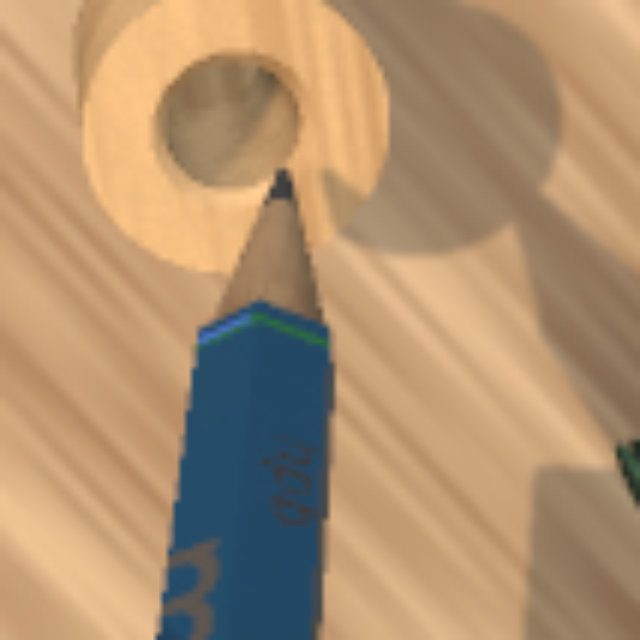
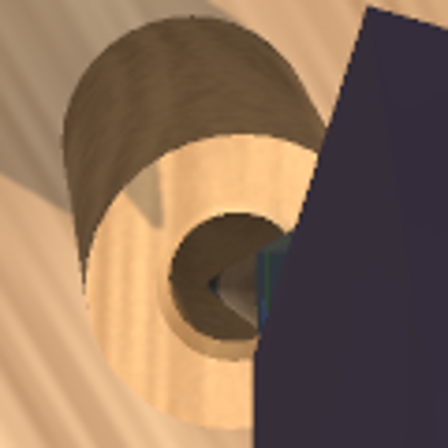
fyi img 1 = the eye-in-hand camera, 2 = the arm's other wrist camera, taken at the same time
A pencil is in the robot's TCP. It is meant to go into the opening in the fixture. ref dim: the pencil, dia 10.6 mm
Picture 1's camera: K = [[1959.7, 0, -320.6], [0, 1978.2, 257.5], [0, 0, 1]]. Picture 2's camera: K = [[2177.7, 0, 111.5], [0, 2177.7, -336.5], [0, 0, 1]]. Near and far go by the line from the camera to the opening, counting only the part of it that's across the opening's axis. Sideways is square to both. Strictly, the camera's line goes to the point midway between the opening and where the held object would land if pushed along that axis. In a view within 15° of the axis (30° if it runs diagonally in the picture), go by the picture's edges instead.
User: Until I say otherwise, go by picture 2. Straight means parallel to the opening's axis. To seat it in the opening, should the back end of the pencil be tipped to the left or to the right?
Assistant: left
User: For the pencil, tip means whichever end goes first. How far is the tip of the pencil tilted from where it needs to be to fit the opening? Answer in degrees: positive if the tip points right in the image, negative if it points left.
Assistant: -18°
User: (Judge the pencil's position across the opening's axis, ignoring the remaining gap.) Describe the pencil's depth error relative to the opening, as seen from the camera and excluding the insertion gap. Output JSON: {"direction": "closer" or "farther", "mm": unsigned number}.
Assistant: {"direction": "closer", "mm": 3.3}
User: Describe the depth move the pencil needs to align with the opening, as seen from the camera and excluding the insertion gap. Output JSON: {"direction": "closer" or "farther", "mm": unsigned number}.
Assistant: {"direction": "farther", "mm": 3.3}
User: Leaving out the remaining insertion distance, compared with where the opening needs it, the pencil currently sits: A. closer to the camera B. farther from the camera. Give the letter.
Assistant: A
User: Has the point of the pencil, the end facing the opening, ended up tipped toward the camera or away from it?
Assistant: Away from it
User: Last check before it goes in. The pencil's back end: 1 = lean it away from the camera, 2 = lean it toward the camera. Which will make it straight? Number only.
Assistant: 1
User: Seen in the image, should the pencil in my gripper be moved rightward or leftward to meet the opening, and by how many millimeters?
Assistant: Rightward, 1.9 mm
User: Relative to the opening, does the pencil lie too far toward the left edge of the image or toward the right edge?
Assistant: It lies too far toward the left edge.
